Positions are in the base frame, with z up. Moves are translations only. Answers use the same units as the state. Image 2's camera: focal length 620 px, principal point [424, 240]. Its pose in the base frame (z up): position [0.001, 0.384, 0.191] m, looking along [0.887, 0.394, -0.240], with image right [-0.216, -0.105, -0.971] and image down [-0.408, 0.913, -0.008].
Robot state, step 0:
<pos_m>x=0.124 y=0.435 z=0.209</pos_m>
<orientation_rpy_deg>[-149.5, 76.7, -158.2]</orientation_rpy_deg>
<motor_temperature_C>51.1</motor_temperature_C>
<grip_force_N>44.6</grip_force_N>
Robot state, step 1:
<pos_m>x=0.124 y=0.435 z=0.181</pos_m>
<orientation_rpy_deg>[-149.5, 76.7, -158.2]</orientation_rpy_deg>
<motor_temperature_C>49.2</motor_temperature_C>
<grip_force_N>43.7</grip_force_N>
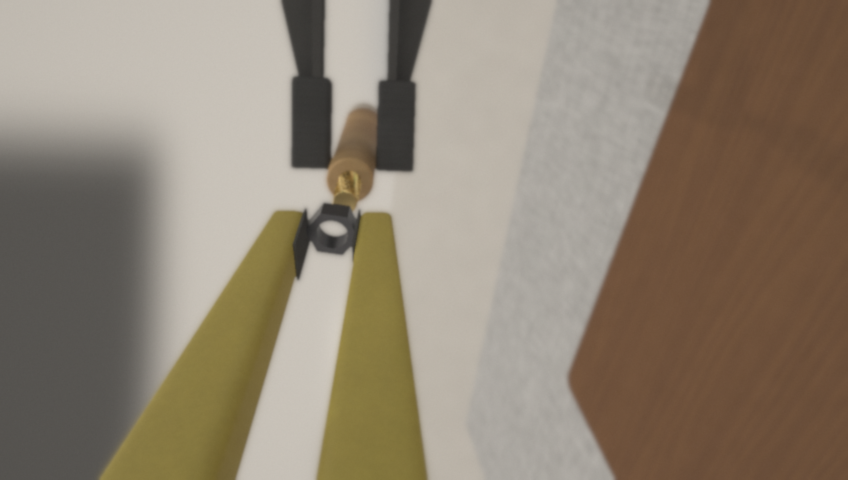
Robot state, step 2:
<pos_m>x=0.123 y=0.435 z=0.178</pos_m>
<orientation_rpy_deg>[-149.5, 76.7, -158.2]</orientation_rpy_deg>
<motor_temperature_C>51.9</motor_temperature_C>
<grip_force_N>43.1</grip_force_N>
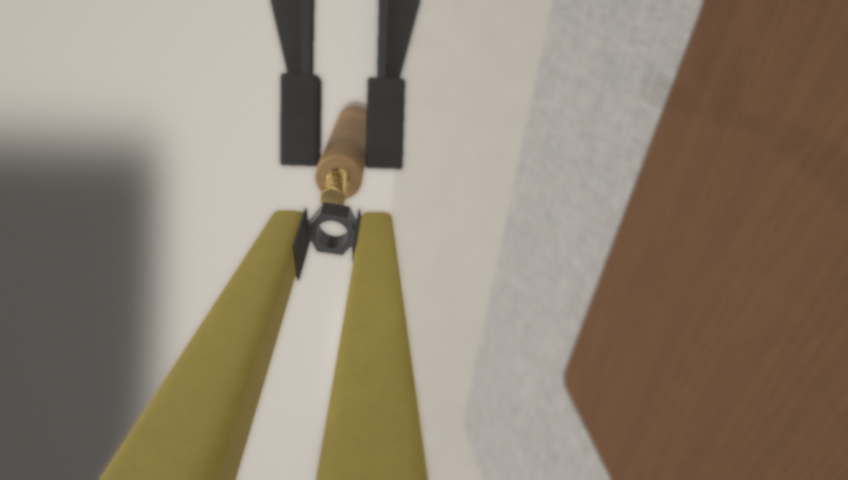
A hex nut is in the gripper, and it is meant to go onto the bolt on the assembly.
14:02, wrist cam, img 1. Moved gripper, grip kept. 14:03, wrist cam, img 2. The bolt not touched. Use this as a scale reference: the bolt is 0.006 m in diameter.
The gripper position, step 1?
x=0.124 y=0.435 z=0.181
